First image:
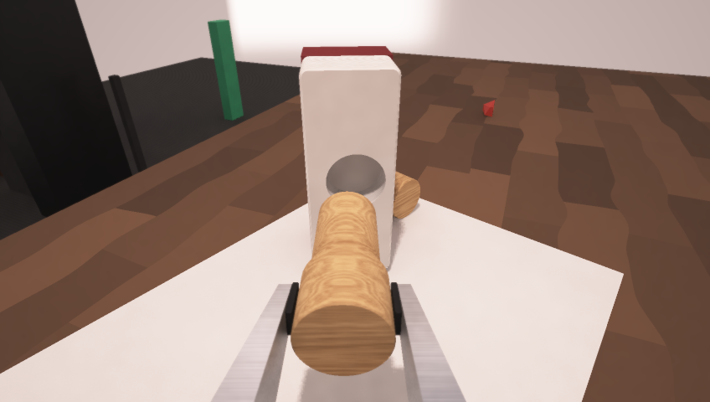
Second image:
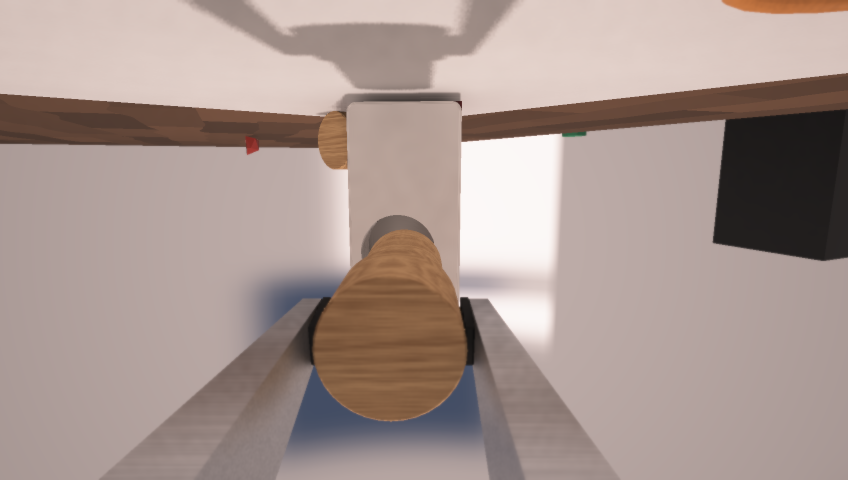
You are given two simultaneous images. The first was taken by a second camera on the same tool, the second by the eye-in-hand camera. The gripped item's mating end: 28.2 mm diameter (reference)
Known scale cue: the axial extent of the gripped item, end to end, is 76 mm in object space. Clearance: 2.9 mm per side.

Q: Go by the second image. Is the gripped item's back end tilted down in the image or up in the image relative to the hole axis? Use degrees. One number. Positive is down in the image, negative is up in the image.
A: +1.4
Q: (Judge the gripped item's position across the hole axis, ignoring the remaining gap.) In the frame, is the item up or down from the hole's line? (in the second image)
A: It's up from the line in the frame.
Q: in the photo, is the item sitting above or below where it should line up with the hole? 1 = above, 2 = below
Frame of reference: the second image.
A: 1
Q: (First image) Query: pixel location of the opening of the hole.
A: [356, 182]
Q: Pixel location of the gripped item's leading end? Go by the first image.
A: [347, 216]
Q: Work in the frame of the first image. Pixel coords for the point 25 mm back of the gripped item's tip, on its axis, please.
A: [346, 247]
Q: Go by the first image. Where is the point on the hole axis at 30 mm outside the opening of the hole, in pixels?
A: [360, 210]
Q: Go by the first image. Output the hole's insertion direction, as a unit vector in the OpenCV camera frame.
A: [-0.07, -0.51, 0.86]
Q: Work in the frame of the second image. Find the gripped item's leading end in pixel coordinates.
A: [404, 266]
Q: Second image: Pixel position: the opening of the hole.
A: [398, 252]
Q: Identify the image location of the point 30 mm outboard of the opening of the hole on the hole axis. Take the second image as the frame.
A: [388, 266]
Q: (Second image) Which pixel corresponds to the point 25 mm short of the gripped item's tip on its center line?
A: [401, 284]
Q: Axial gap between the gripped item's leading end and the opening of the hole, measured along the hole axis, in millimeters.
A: 33.7 mm
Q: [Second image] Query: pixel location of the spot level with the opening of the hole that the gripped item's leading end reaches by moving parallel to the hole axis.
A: [412, 249]
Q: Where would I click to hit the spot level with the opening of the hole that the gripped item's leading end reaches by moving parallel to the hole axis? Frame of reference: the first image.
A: [344, 184]
